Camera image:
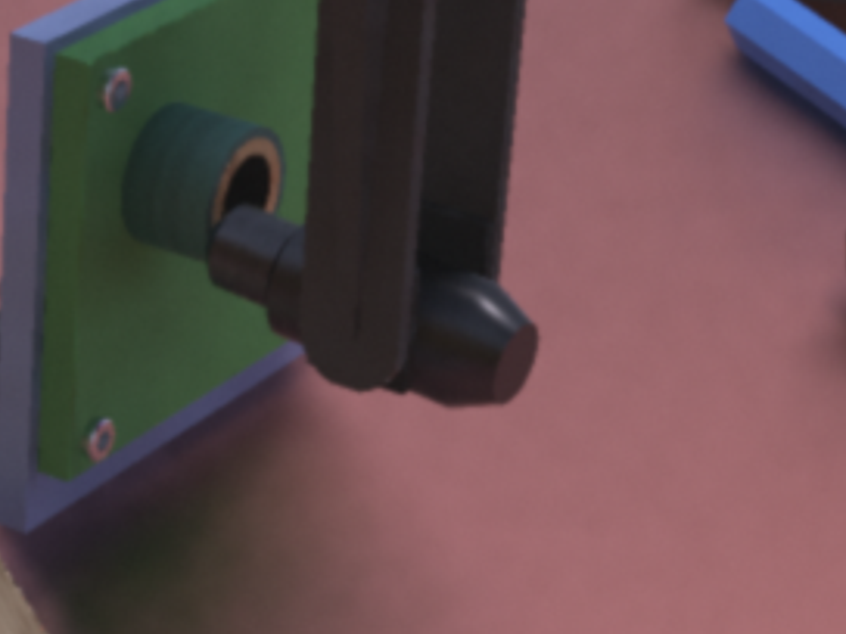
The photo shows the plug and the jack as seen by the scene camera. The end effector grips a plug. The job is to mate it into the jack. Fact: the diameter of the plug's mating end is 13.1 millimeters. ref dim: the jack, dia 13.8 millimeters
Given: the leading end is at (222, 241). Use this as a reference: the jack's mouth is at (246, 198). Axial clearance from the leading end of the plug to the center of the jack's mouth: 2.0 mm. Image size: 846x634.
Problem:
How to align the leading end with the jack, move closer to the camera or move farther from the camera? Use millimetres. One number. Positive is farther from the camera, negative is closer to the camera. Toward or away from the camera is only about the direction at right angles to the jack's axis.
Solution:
6.9
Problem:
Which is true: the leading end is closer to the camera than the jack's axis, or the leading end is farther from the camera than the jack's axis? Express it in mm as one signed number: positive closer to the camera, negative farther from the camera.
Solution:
6.9
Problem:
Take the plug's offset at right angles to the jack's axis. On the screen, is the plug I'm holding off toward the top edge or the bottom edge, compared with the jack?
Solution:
bottom
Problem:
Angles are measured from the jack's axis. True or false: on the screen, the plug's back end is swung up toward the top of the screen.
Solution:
False
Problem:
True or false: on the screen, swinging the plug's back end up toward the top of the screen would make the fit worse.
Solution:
False
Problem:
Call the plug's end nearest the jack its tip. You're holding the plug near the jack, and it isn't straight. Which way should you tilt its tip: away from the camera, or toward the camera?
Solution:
away
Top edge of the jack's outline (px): (260, 153)
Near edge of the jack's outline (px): (225, 191)
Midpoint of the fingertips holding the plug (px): (396, 353)
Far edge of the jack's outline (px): (267, 204)
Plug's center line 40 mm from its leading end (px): (456, 339)
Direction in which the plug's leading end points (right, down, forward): [-0.81, -0.33, 0.49]
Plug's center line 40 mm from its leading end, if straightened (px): (461, 315)
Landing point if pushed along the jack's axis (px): (211, 237)
